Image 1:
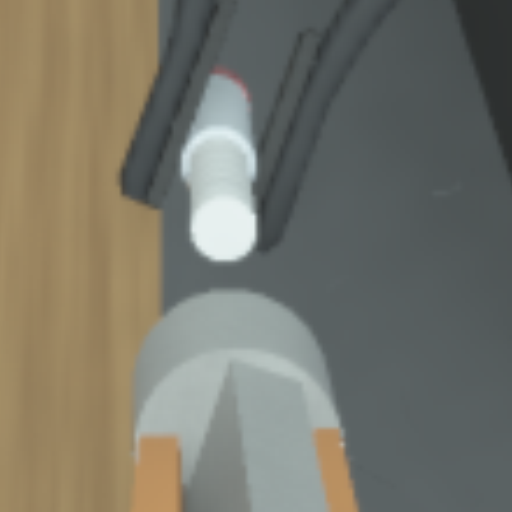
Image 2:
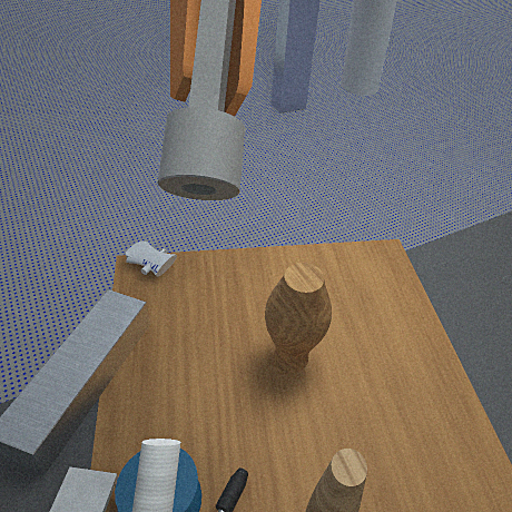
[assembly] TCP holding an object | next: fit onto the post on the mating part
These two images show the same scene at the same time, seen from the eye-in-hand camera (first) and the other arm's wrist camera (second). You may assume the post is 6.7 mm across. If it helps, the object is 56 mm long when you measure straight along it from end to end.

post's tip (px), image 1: [224, 229]
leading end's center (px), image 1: [230, 385]
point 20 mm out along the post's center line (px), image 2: [176, 327]
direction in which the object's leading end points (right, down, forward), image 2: [-0.04, 0.96, -0.26]
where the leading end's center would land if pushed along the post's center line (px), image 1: [217, 217]
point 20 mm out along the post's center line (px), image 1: [229, 293]
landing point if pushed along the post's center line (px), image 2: [166, 443]
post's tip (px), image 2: [161, 442]
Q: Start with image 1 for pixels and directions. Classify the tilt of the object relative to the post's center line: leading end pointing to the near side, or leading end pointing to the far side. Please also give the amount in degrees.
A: 0.2° to the far side
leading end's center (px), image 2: [199, 189]
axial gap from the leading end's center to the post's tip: 47 mm
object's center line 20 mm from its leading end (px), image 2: [208, 100]
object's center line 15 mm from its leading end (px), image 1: [239, 455]
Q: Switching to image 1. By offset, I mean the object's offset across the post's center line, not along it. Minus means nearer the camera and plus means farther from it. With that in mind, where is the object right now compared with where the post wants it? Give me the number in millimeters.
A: -1 mm
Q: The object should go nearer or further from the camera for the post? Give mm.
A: Further, 1 mm.
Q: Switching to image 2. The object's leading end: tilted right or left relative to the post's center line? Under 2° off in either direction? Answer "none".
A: none
